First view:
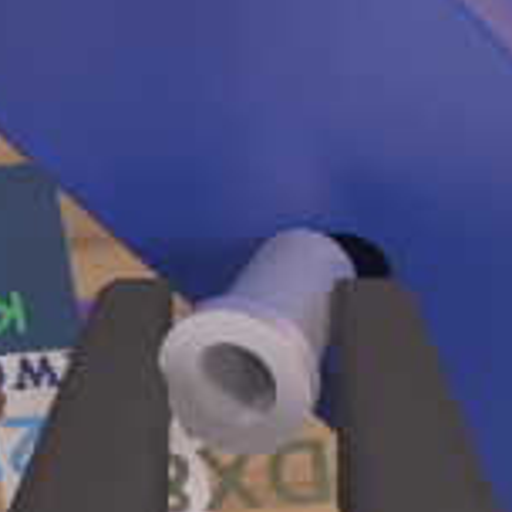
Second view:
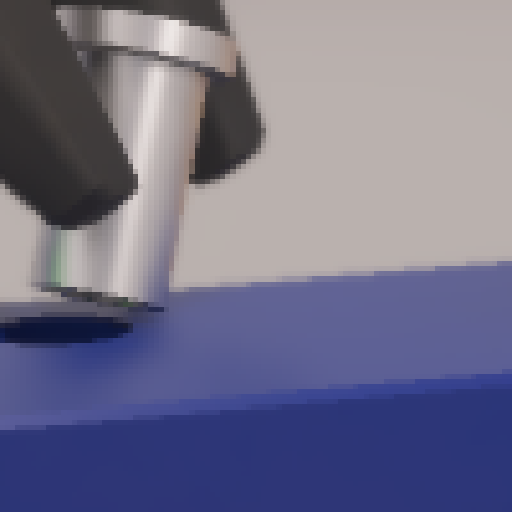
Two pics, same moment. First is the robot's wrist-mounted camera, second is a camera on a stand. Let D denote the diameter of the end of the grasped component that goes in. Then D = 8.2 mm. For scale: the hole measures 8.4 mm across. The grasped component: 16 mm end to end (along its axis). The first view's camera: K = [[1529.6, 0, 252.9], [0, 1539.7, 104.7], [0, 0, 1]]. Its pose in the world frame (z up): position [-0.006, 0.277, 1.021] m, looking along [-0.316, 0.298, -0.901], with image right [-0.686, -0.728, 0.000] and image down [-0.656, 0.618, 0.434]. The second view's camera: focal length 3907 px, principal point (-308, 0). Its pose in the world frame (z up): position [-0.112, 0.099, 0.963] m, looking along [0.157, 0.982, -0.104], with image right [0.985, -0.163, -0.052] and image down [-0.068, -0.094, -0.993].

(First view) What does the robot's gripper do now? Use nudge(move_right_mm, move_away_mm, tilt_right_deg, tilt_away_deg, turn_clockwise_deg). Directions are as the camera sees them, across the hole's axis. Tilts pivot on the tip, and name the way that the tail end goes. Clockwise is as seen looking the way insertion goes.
nudge(2.4, 1.6, 19, 6, 0)
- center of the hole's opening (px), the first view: (336, 282)
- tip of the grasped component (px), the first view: (305, 278)
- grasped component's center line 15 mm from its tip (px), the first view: (238, 376)
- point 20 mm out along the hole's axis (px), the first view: (351, 446)
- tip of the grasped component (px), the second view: (96, 297)
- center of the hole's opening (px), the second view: (56, 329)
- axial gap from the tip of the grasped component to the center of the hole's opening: 2 mm
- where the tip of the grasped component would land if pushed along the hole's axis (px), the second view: (97, 323)
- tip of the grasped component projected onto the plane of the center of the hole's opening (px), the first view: (304, 267)

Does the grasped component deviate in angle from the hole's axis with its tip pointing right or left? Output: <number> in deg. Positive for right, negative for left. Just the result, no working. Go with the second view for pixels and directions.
-13

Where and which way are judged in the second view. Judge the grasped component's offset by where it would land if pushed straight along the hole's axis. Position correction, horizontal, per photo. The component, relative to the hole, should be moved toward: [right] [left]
Left

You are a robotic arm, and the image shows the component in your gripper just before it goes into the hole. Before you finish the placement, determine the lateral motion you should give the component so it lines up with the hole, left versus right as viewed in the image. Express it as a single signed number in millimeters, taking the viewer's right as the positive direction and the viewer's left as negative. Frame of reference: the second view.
-2 mm
